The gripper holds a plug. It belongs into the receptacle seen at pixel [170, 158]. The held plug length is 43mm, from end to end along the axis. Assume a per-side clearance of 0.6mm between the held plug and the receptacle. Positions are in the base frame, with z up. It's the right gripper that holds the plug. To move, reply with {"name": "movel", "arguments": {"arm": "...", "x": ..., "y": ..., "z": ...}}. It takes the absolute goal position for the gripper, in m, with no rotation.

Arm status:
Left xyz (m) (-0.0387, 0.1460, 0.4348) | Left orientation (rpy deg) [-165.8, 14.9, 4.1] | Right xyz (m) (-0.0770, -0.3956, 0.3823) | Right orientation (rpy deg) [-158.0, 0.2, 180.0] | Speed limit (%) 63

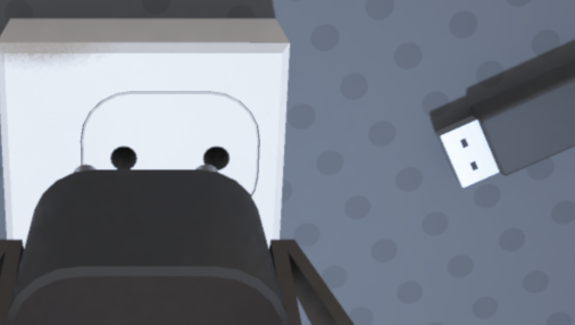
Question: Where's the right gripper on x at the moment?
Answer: -0.0770
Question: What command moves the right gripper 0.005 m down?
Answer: {"name": "movel", "arguments": {"arm": "right", "x": -0.0770, "y": -0.3956, "z": 0.3773}}
